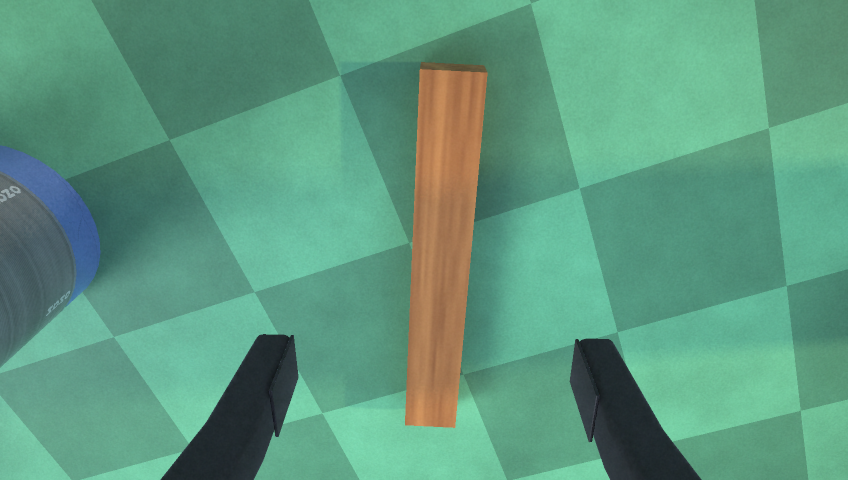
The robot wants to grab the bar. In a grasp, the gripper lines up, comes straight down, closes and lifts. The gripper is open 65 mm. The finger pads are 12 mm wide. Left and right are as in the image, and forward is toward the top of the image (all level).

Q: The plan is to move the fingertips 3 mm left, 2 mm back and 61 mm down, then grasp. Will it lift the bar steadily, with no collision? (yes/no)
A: yes

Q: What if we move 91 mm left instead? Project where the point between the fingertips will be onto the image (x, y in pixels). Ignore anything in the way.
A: (52, 353)

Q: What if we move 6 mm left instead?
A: (407, 358)
